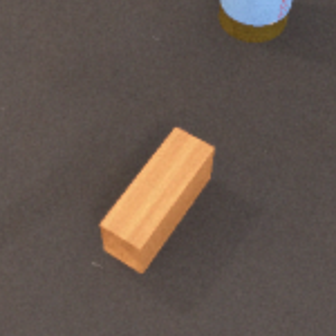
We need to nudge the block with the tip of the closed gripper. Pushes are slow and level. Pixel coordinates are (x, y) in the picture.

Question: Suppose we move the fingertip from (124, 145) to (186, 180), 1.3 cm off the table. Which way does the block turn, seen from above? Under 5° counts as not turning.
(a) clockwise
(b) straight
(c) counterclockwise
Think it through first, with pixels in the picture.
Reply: In the picture, it goes mostly right.
The center of mass is at (159, 199).
The push's line passes above the center of mass.
Pushing right, above the center of mass, turns it clockwise.
Answer: a
